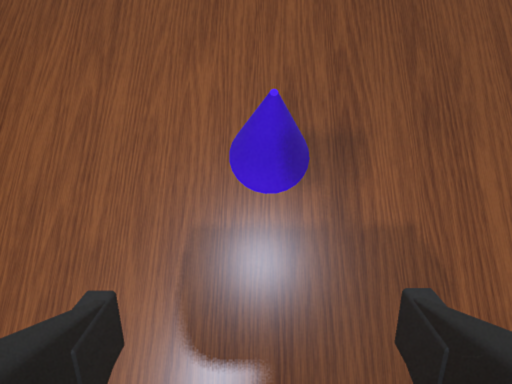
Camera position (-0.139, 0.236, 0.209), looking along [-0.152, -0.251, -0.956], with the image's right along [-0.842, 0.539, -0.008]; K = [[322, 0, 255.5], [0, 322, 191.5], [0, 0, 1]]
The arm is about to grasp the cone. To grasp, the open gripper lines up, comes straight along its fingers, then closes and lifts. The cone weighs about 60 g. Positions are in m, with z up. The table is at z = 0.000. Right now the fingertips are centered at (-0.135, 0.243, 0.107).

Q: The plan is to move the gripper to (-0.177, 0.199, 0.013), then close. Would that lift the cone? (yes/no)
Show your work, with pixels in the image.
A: Open fingertips: (212, 204) and (342, 203)
Their height above the table: 0.013 m
Way in: clear.
Between the pads: nothing. They close 0.012 m short of it.
Answer: no
